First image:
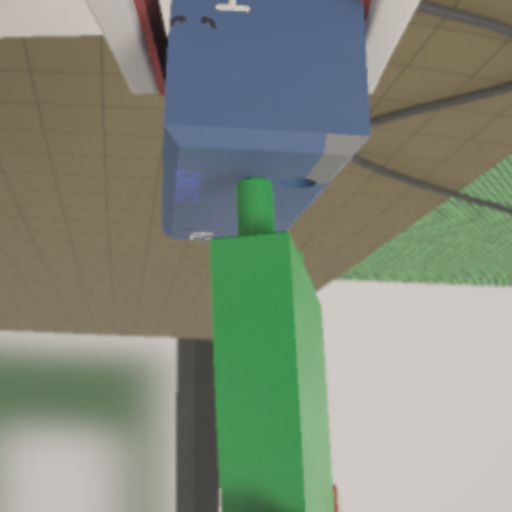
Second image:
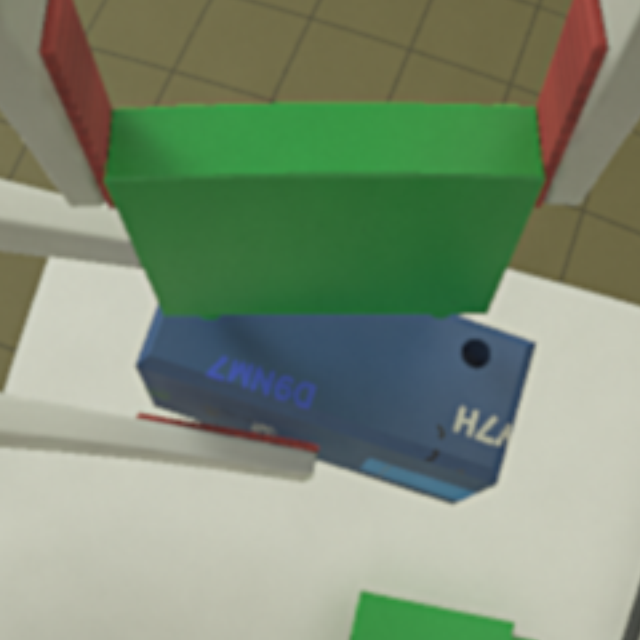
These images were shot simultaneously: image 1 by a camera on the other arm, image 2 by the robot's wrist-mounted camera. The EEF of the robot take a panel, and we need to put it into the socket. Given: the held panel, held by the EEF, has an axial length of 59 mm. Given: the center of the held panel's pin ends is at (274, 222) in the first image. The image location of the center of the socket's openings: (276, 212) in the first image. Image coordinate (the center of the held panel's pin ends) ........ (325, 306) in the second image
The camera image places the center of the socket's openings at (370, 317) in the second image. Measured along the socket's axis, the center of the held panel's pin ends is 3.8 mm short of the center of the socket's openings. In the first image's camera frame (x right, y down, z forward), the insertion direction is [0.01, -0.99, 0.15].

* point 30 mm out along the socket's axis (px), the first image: (276, 373)
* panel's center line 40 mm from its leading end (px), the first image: (287, 454)
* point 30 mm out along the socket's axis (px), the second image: (394, 263)
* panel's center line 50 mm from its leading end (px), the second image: (324, 170)
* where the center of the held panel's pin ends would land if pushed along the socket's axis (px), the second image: (323, 312)
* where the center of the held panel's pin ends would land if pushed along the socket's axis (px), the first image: (274, 201)
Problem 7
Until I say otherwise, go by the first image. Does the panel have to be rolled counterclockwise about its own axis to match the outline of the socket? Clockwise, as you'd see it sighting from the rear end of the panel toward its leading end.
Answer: no
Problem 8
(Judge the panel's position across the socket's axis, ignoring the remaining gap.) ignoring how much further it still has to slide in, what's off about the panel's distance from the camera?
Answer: it's too close
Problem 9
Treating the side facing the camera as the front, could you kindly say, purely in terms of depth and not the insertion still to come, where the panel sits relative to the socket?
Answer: In front of it
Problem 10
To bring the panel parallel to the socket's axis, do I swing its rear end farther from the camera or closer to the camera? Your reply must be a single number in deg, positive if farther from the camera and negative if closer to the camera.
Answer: +5
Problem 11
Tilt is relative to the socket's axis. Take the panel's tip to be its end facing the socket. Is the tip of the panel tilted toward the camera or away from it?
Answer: away
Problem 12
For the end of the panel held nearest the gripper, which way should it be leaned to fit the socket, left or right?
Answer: left
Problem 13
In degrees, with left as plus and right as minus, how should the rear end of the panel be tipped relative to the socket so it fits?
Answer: +3°
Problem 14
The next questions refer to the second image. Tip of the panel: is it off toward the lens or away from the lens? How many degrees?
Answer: Toward the lens, 2°
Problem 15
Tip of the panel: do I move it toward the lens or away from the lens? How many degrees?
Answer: Away from the lens, 2°
